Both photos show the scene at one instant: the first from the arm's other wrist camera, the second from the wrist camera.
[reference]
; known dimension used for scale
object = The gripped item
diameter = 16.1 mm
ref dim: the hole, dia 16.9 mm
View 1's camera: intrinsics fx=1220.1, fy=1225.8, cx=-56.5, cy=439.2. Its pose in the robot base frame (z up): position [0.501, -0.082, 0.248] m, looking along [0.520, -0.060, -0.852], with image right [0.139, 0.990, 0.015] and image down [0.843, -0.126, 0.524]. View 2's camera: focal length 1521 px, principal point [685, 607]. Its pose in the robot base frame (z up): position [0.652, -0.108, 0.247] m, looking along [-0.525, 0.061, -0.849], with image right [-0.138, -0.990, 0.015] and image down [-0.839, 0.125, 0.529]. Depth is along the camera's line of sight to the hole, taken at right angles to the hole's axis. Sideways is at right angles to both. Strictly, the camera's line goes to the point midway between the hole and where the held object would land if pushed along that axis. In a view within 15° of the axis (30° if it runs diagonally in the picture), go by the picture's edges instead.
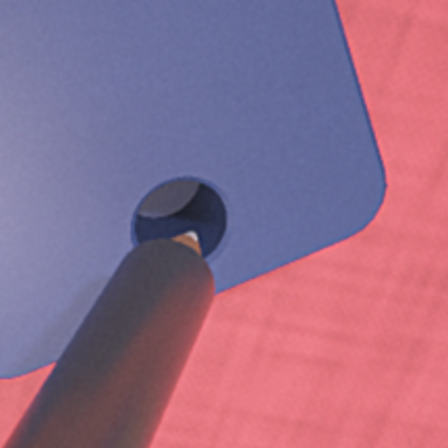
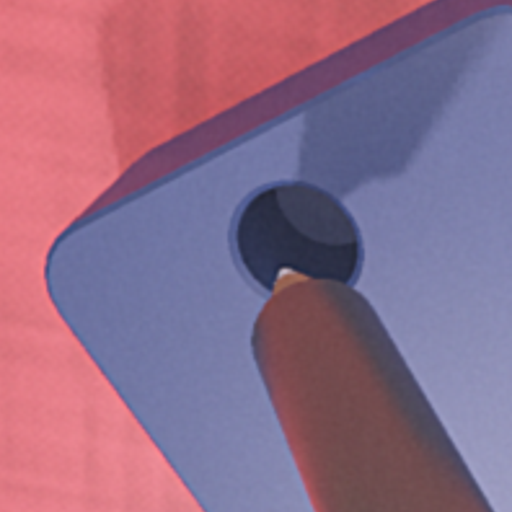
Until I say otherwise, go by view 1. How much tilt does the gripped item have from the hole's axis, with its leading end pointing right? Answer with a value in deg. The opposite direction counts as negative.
17
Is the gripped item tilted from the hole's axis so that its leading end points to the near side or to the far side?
far side
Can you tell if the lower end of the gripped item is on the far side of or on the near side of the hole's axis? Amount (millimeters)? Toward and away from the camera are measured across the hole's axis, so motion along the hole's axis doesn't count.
1 mm to the near side
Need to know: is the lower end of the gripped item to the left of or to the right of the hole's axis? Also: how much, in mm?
1 mm right
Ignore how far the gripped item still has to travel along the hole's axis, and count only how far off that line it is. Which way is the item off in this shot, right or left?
It's off to the right.
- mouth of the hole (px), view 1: [182, 226]
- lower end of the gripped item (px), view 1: [191, 236]
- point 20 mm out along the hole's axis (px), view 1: [203, 271]
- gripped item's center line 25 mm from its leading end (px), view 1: [163, 288]
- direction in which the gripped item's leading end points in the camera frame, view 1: [0.34, -0.47, 0.81]
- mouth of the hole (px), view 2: [296, 247]
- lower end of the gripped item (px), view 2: [285, 274]
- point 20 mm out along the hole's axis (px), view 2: [265, 297]
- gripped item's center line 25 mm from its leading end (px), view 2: [319, 343]
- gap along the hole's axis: 8 mm
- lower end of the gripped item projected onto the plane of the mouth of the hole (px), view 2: [296, 255]
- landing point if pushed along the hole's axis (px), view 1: [183, 220]
